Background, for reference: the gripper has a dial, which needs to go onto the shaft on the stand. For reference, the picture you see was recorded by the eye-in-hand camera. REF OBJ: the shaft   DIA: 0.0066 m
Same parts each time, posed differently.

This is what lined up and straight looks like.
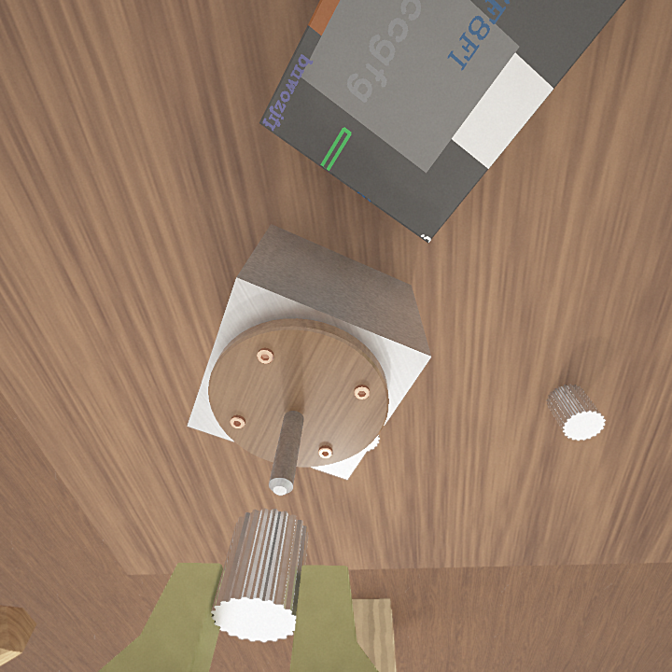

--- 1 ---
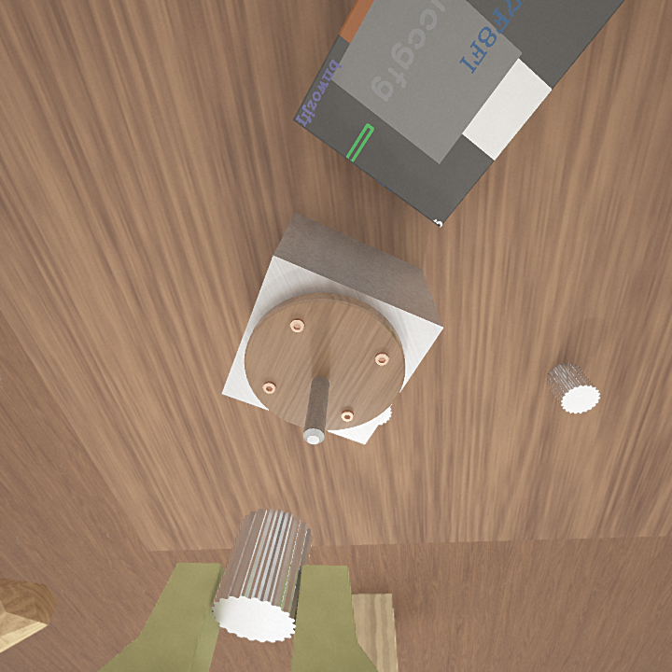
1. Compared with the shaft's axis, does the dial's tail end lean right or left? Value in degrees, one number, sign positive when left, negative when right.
4.6
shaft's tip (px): [313, 440]
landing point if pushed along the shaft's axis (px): [293, 439]
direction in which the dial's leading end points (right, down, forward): [0.12, -0.51, 0.85]

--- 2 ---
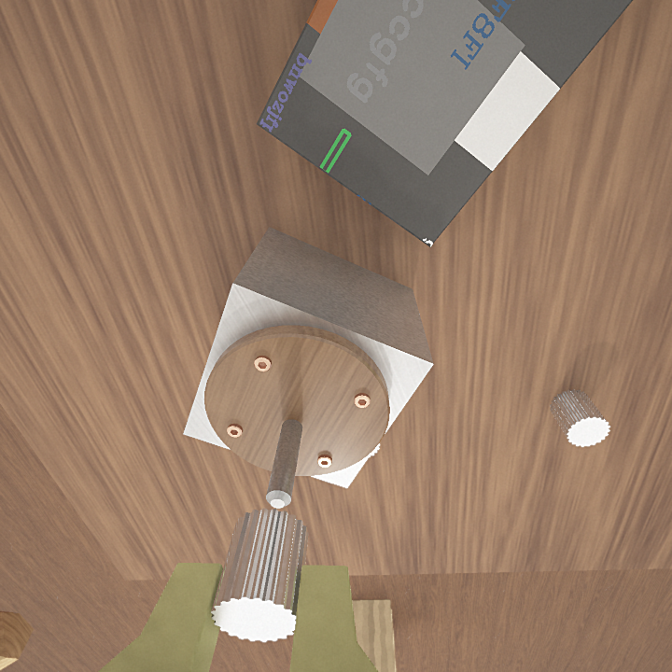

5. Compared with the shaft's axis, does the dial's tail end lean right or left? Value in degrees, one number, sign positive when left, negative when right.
-0.2

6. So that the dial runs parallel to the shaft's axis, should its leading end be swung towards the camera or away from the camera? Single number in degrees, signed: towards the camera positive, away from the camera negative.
0.0
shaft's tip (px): [277, 503]
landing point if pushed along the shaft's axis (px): [277, 503]
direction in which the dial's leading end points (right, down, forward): [0.04, -0.52, 0.85]
